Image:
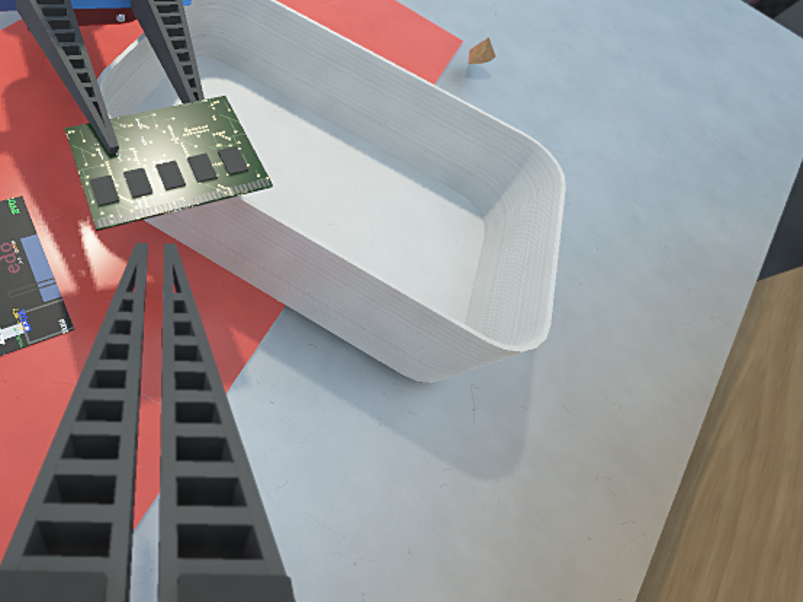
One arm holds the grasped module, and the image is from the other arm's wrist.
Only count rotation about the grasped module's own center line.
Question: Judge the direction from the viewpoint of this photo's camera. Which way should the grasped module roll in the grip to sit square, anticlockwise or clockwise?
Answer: Clockwise

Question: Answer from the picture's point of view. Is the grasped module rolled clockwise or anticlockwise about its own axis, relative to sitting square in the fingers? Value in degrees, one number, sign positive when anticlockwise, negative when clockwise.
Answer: +7

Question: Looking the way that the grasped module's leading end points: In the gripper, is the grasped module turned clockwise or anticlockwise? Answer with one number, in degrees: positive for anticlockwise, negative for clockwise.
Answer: -7

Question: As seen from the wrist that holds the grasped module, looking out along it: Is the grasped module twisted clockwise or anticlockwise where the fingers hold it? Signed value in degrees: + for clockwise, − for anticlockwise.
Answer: +7
